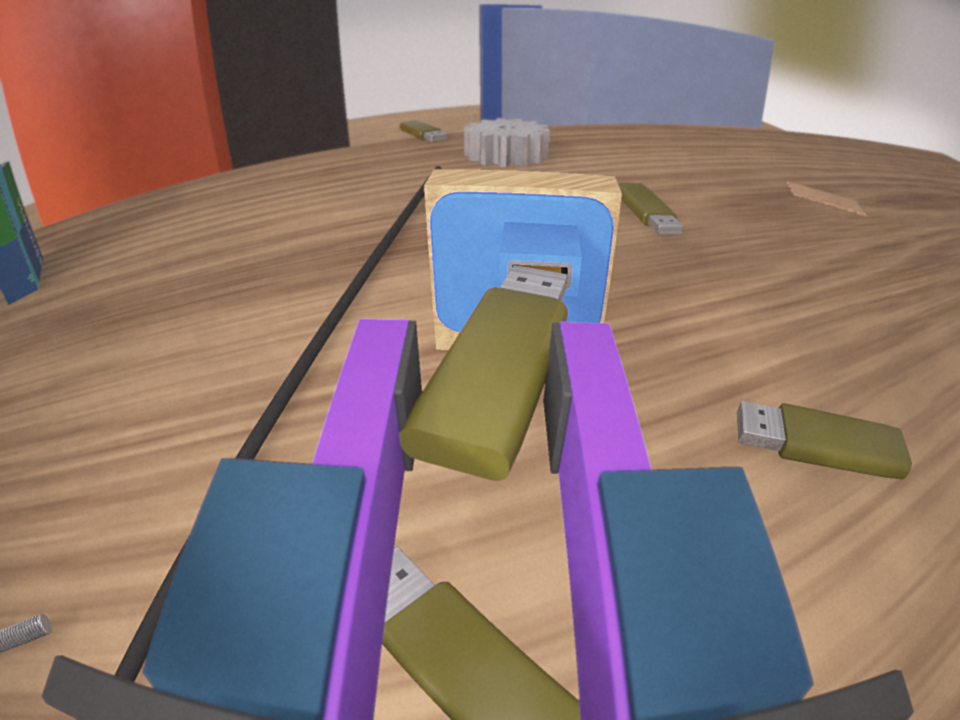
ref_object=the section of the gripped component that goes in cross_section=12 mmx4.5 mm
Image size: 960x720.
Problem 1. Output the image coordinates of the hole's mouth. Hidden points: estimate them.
(539, 275)
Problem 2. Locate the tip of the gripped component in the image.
(539, 278)
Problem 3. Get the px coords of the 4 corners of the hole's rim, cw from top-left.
(511, 264), (568, 267), (566, 285), (511, 282)
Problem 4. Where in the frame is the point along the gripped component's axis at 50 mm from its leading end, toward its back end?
(458, 444)
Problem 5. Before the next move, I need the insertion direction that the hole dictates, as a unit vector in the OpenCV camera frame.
[0.10, -0.63, 0.77]
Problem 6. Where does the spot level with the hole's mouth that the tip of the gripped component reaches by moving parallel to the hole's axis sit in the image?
(539, 275)
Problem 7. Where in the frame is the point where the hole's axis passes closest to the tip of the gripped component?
(539, 278)
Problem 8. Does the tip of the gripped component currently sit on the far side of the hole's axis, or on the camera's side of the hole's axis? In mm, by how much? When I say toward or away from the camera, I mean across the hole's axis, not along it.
0 mm
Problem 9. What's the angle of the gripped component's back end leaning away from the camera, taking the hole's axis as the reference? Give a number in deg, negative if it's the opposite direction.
-1
